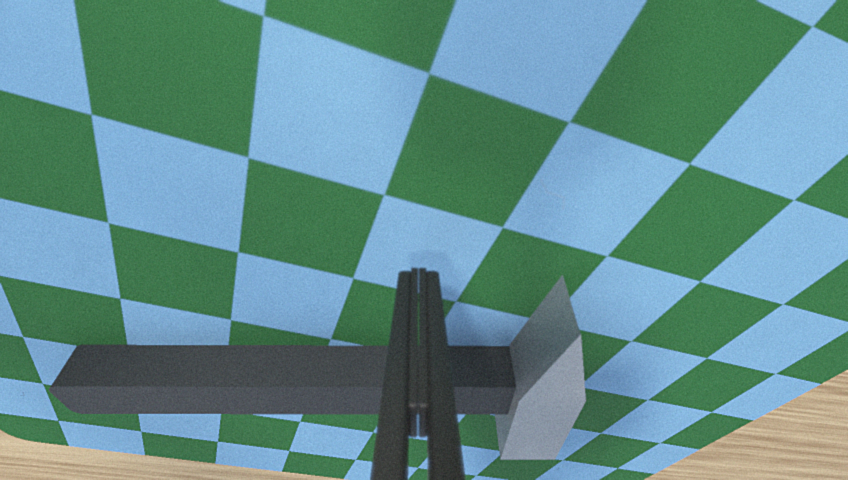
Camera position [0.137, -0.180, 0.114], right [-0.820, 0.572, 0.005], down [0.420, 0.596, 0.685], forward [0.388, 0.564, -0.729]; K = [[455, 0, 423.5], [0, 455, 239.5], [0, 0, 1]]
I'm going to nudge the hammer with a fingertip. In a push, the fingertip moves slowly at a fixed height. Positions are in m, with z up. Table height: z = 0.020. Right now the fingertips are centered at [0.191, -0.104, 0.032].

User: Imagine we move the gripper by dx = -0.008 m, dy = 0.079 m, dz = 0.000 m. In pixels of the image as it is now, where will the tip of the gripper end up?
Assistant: [561, 393]

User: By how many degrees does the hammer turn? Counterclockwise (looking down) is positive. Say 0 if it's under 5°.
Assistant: -26
